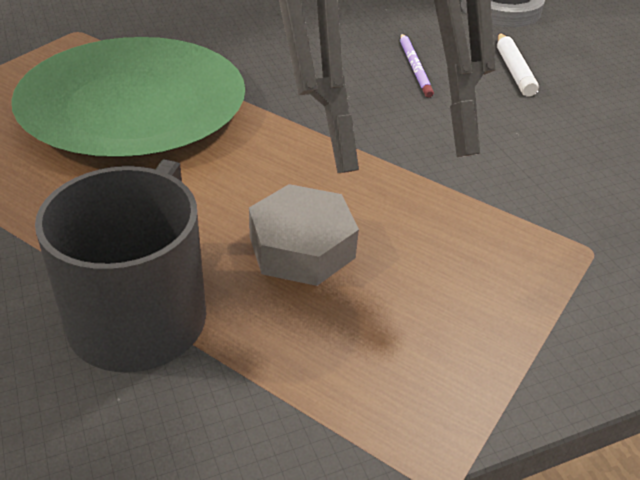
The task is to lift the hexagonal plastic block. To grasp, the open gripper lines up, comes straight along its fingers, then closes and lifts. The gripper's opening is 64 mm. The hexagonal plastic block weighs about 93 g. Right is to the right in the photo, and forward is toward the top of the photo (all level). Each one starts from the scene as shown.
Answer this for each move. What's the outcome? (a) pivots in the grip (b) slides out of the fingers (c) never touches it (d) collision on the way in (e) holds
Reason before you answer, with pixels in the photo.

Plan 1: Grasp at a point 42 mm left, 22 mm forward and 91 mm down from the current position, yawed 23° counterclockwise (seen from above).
Open fingertips: (288, 271) and (362, 233)
Their height above the table: 15 mm
Way in: a finger hits the hexagonal plastic block at (264, 245).
Answer: d

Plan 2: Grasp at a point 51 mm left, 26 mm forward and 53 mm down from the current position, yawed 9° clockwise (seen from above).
Open fingertips: (264, 205) and (364, 201)
Their height above the table: 53 mm
Way in: clear.
Between the pads: nothing. They close 29 mm short of it.
Answer: c
